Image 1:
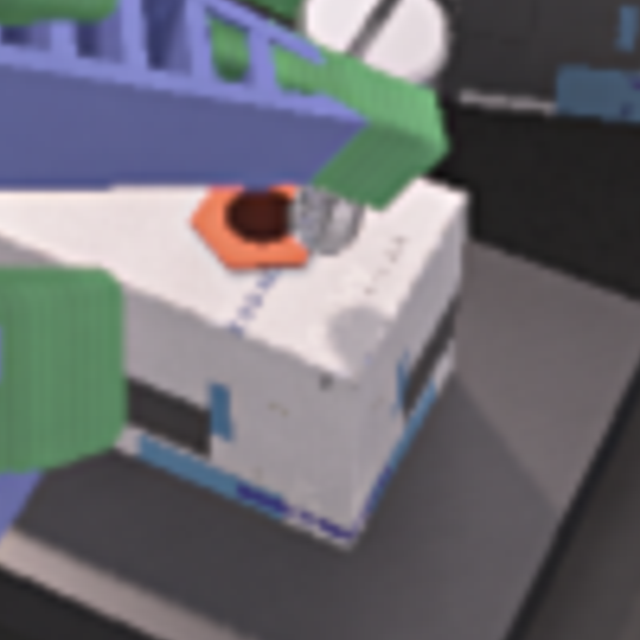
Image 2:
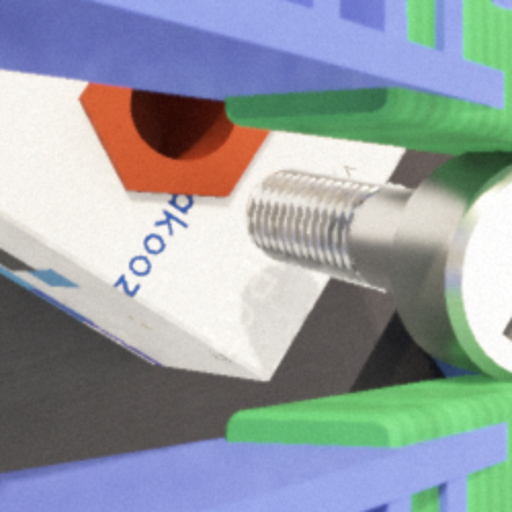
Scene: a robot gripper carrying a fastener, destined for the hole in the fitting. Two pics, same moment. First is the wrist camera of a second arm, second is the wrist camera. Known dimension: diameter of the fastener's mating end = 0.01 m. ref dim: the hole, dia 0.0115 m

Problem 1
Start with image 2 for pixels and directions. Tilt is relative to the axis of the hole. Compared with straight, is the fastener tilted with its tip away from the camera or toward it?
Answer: It's tilted with its tip toward the camera.
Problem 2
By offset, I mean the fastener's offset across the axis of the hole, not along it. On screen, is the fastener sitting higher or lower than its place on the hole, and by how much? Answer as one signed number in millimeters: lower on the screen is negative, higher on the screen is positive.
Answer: -12.9 mm
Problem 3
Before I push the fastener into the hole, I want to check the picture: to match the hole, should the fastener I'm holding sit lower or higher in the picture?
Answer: higher
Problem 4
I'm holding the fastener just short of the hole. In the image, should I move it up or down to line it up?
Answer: up
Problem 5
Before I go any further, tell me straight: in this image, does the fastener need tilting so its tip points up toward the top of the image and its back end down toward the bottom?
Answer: No
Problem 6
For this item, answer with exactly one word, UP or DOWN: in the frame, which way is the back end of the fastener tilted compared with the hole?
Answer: DOWN
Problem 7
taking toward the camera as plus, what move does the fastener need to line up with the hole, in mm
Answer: +5.0 mm
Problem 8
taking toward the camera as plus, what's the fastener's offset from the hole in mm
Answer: -5.0 mm
